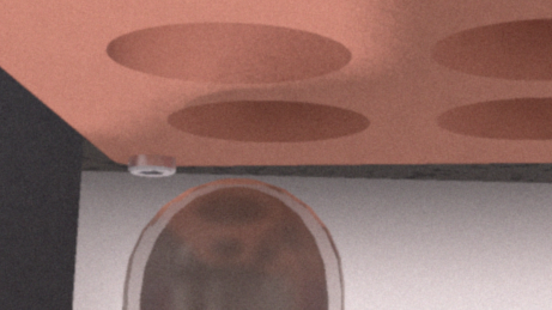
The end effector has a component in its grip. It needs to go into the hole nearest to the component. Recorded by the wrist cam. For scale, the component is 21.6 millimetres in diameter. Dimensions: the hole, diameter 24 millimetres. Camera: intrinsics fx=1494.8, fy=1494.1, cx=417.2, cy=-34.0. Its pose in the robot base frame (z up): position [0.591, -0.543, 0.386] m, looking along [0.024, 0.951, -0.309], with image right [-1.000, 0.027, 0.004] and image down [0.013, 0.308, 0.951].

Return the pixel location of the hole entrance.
(230,55)

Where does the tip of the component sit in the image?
(237,181)

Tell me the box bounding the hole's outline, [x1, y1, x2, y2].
[106, 22, 351, 83]

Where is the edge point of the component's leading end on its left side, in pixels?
(215,181)

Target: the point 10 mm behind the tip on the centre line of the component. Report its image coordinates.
(235,282)

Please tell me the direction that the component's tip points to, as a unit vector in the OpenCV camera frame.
[-0.01, -0.96, 0.28]

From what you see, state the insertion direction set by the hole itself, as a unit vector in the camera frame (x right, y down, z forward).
[0.00, -0.95, 0.31]

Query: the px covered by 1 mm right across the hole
10.2

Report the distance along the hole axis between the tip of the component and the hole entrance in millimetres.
11.3 mm

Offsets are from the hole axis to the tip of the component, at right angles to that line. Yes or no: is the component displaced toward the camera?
No

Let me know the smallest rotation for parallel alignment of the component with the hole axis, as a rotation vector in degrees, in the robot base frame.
[2, 1, 0]

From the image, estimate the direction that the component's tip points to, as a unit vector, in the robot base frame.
[0.01, -0.03, -1.00]

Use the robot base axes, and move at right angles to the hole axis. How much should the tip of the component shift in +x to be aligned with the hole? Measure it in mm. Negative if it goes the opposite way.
0.1

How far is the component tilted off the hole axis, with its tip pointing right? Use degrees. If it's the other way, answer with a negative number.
-1

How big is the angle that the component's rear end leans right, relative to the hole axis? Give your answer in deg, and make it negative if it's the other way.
1

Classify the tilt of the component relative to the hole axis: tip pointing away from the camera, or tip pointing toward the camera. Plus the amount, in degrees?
Toward, 1°

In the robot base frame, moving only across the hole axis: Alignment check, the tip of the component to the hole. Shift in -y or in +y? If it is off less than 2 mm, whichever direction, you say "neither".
-y

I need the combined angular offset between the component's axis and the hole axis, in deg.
2°
